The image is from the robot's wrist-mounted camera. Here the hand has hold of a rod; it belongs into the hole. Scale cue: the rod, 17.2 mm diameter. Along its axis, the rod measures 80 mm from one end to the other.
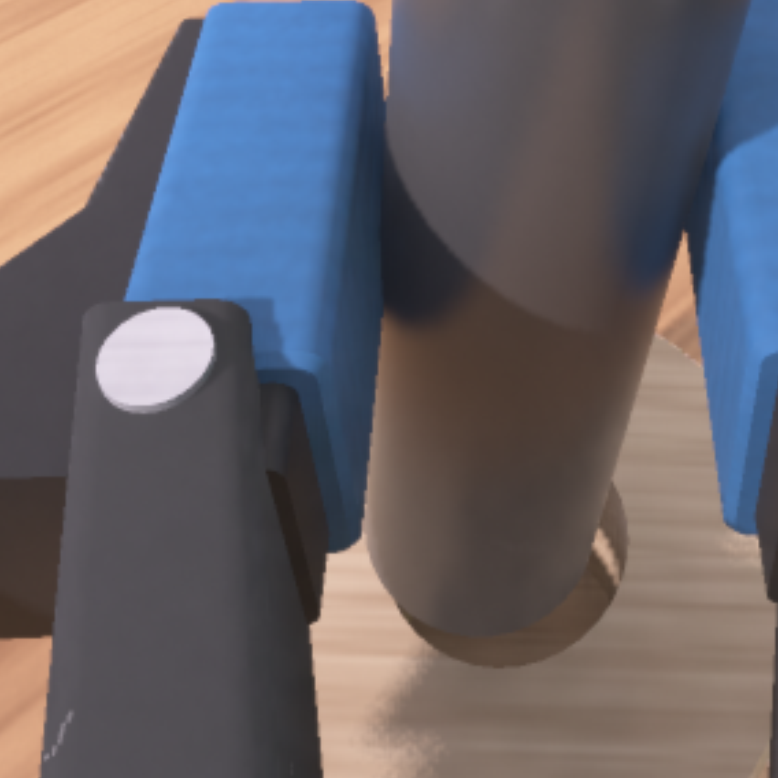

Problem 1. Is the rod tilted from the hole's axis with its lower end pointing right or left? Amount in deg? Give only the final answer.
Left, 7.0 deg

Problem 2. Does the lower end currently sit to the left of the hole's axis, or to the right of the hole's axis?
Left

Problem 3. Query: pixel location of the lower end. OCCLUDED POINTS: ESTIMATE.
(480, 521)

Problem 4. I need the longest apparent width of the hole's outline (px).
250 px

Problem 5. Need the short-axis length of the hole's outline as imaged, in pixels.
238 px

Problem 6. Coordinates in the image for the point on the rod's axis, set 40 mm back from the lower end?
(539, 172)

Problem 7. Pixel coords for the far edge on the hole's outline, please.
(497, 424)

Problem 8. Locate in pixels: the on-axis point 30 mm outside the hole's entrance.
(492, 311)

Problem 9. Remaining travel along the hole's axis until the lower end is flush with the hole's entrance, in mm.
4 mm

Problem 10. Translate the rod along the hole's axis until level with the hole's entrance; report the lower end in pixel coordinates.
(482, 543)

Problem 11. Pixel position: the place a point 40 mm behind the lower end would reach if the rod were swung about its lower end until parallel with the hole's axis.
(450, 176)

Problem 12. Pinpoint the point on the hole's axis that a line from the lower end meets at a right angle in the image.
(505, 514)
